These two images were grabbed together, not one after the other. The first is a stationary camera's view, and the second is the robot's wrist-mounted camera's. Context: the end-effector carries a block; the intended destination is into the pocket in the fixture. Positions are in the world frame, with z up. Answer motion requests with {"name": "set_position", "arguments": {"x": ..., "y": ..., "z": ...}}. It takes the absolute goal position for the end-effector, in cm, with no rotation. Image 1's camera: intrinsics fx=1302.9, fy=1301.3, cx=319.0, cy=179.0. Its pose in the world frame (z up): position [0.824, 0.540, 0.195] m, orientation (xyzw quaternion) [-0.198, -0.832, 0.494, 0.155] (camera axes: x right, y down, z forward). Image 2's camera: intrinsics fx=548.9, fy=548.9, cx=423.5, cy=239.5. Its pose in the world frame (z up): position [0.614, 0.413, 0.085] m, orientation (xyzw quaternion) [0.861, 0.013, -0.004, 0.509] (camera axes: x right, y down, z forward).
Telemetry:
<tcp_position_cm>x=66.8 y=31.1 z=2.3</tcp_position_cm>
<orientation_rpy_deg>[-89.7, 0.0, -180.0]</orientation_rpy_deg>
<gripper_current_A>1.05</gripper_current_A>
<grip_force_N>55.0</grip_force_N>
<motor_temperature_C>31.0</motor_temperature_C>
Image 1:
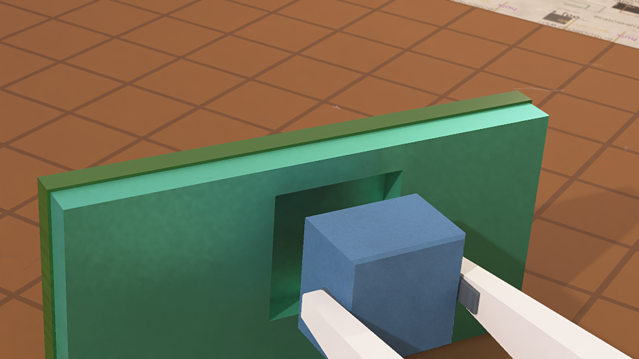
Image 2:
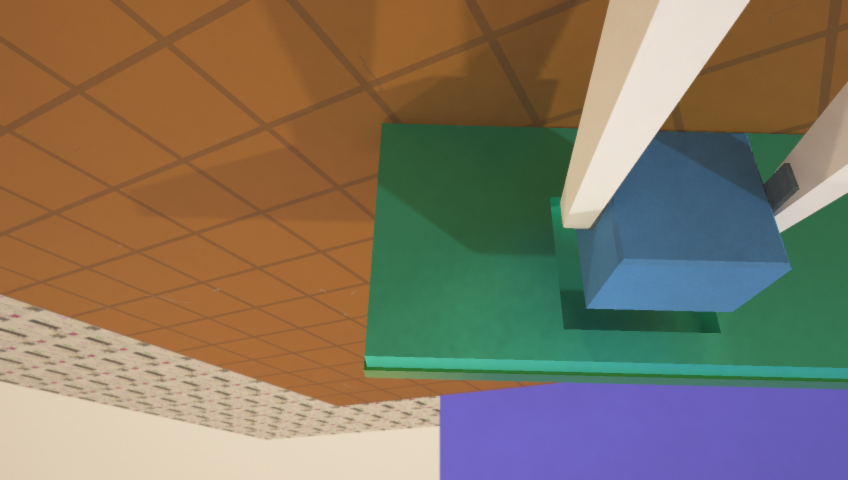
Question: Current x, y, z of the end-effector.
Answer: x=66.8 y=31.1 z=2.3
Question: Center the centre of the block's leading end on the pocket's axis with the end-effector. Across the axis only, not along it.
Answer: {"name": "set_position", "arguments": {"x": 66.8, "y": 31.1, "z": 2.2}}
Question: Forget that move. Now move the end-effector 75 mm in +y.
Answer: {"name": "set_position", "arguments": {"x": 66.8, "y": 38.6, "z": 2.3}}
